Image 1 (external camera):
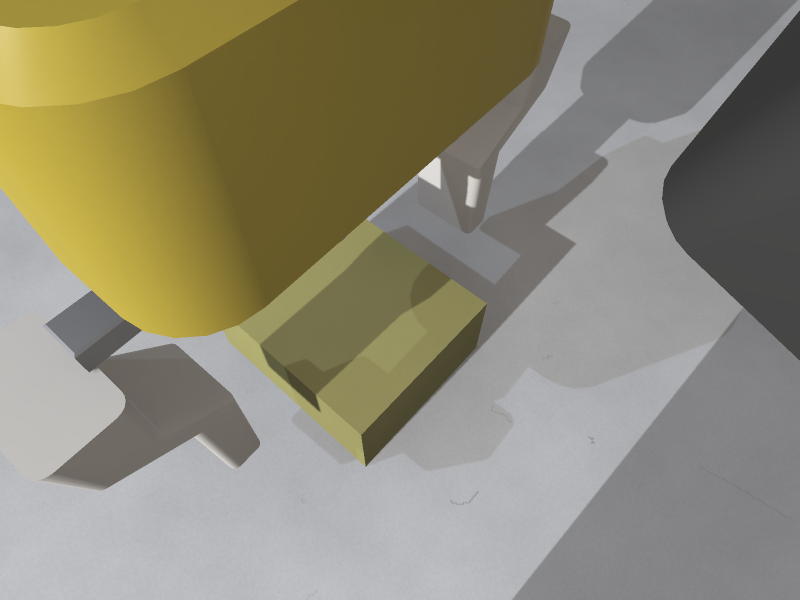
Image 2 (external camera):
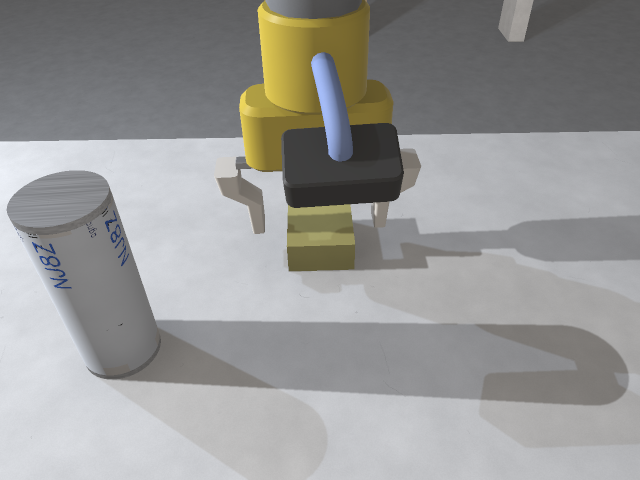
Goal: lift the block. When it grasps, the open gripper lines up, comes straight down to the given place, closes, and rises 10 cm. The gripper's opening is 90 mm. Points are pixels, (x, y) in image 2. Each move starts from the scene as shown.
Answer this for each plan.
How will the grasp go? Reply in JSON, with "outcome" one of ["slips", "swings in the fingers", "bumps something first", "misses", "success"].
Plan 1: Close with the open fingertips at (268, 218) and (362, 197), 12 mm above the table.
{"outcome": "slips"}
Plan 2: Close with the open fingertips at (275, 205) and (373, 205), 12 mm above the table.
{"outcome": "slips"}
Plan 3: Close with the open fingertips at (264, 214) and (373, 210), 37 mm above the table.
{"outcome": "misses"}
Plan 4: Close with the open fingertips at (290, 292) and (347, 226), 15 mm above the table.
{"outcome": "bumps something first"}
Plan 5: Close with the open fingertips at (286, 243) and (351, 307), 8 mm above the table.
{"outcome": "bumps something first"}
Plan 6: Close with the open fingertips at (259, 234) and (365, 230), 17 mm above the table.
{"outcome": "success"}
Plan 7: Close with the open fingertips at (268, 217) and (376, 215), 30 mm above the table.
{"outcome": "misses"}
